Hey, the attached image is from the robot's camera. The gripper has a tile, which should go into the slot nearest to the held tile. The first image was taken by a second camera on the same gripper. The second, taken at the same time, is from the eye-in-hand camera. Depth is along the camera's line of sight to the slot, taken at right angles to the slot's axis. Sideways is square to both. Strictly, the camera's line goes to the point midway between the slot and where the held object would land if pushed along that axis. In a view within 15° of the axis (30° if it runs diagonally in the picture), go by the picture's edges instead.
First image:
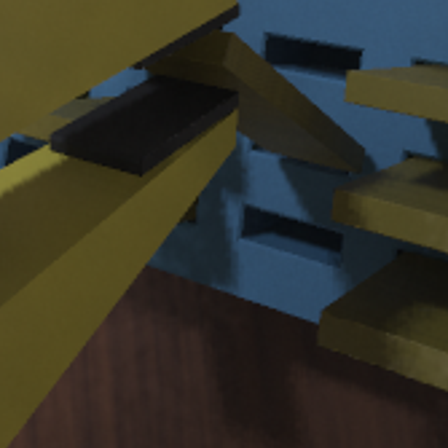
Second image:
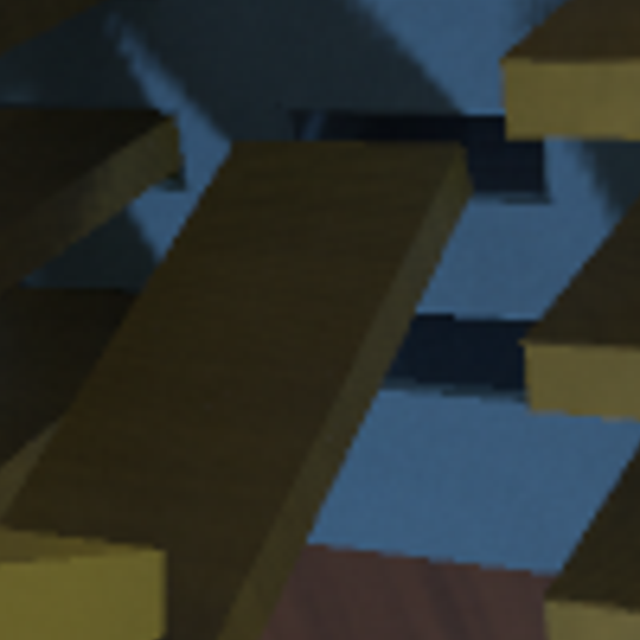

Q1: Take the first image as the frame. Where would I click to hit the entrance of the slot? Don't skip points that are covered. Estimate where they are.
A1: [299, 146]
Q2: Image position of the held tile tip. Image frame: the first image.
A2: [316, 150]
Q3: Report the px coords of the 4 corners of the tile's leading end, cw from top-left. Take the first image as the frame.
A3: [274, 128], [366, 149], [361, 174], [268, 152]
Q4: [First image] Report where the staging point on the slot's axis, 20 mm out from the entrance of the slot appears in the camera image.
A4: [255, 156]
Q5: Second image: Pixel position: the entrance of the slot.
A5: [412, 154]
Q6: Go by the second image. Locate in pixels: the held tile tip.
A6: [352, 163]
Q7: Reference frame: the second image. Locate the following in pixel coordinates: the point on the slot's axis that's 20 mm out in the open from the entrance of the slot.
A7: [311, 243]
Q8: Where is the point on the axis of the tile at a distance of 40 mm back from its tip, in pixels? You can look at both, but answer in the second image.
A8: [151, 530]
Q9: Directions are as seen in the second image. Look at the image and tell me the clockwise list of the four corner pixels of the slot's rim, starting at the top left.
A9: [288, 115], [538, 119], [543, 196], [296, 187]
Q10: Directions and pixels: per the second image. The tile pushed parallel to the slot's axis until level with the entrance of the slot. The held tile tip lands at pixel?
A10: [361, 155]
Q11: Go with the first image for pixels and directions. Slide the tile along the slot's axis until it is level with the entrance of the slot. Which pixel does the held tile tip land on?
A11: [320, 149]
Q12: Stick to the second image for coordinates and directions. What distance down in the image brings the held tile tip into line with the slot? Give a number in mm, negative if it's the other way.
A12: -0.9
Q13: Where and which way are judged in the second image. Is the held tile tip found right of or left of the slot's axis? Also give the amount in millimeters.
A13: Left, 4.3 mm
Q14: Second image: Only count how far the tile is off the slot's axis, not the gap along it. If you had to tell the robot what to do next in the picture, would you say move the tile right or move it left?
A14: I'd say move it right.
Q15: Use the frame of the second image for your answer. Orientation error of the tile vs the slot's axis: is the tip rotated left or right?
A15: Left
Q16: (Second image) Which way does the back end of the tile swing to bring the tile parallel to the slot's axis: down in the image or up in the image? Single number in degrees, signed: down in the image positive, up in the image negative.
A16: -18.6
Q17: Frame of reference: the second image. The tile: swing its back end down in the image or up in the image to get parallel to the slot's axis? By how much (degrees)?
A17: Up, 18.6 degrees
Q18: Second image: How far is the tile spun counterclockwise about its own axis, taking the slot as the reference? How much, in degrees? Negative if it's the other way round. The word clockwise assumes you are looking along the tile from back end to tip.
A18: 0.0
